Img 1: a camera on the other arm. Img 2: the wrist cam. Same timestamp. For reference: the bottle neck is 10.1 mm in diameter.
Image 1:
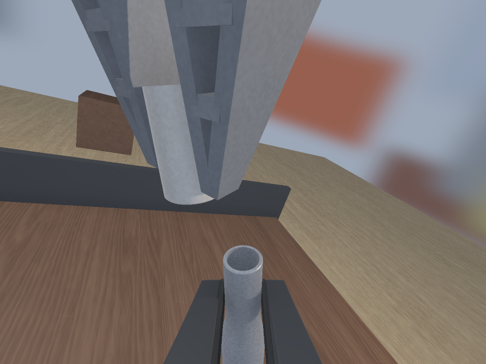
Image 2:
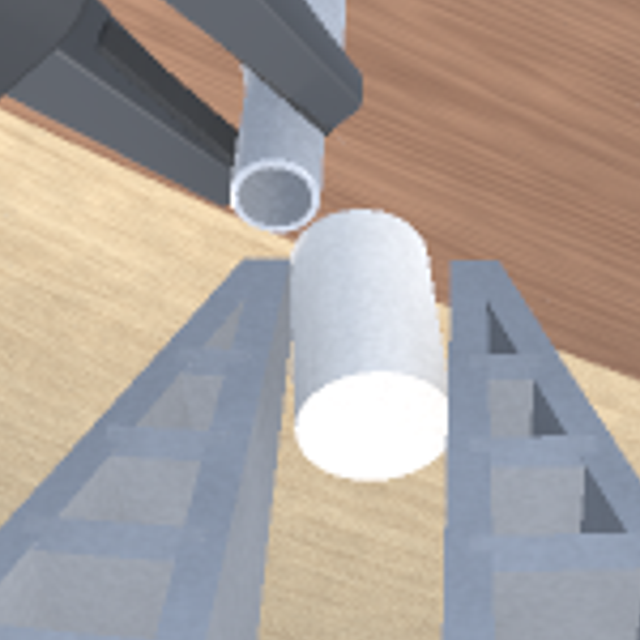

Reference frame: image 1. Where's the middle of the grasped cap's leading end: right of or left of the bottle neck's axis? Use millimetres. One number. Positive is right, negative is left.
-10.5
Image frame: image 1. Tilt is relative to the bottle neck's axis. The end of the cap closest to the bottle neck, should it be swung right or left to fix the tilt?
It should be swung left.
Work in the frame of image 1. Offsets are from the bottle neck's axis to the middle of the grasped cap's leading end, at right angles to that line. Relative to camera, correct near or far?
Near
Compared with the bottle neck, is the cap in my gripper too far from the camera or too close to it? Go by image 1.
It's too far from the camera.
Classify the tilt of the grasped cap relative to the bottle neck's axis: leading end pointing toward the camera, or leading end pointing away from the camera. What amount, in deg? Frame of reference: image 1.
toward, 3.2 degrees
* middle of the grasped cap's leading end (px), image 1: (195, 191)
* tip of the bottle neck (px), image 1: (243, 258)
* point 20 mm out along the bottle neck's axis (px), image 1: (243, 187)
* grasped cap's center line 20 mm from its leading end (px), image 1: (181, 98)
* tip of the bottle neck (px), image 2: (274, 197)
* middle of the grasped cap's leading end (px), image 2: (358, 262)
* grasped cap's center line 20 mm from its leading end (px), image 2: (373, 408)
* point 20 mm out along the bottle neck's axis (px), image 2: (262, 317)
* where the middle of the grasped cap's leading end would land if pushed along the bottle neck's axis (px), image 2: (360, 157)
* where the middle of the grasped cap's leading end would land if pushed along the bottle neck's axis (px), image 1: (201, 252)
